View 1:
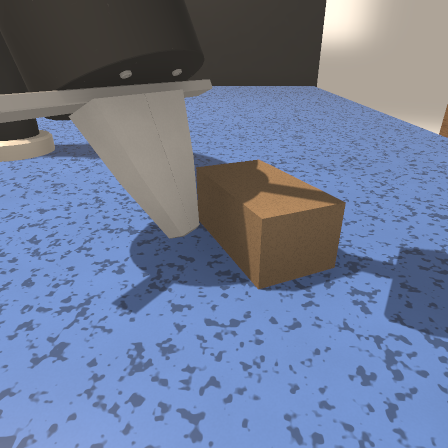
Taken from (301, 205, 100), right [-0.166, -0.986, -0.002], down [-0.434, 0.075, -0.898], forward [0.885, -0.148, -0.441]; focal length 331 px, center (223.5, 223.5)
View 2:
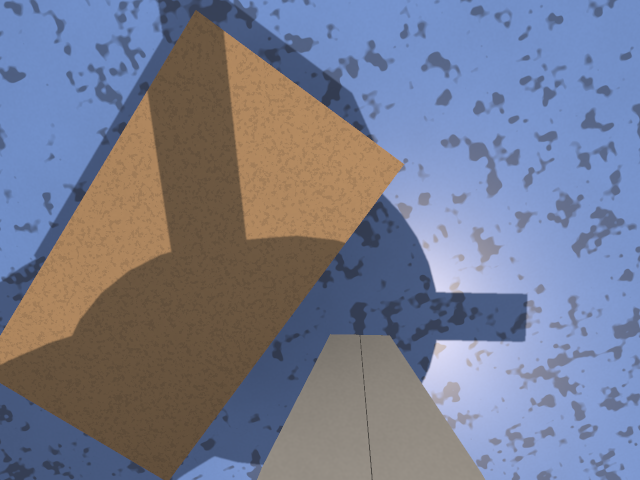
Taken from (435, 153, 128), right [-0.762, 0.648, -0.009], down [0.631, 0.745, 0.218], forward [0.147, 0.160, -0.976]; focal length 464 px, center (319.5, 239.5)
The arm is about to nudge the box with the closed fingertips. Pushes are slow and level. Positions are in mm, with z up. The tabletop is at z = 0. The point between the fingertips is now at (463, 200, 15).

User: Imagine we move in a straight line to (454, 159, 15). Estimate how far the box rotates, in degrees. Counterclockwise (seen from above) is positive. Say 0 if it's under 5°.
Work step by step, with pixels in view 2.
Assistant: The push goes from (358, 345) to (281, 205).
In view 2, it goes mostly up.
The center of mass is at (204, 250). Projected to the push's height, it's at (207, 246).
The push's line passes right of the center of mass.
Pushing up, right of the center of mass, turns it counterclockwise.
Answer: 20

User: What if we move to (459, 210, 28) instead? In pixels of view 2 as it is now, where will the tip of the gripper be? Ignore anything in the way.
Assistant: (402, 389)

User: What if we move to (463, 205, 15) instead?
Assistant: (372, 360)
